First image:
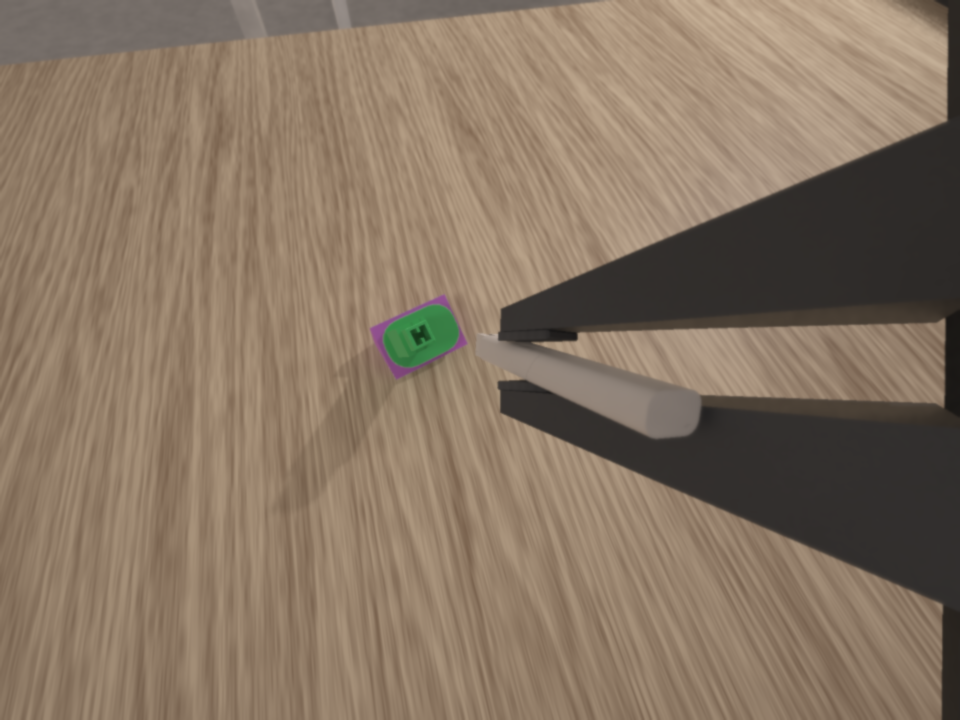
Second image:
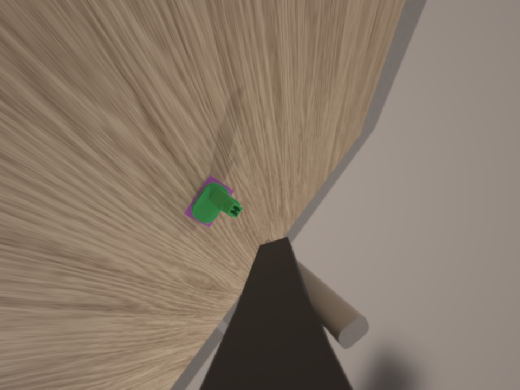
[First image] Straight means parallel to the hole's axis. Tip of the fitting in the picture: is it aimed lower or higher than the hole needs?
higher
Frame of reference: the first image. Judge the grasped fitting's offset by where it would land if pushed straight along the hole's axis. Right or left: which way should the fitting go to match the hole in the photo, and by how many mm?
Left, 5.9 mm
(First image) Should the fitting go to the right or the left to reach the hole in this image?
The left
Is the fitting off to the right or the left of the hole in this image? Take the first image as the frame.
The right
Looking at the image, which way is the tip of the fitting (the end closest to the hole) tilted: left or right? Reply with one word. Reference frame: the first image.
left
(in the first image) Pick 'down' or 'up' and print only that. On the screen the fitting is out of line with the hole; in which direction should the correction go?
up
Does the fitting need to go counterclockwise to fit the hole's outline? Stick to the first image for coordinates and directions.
Yes
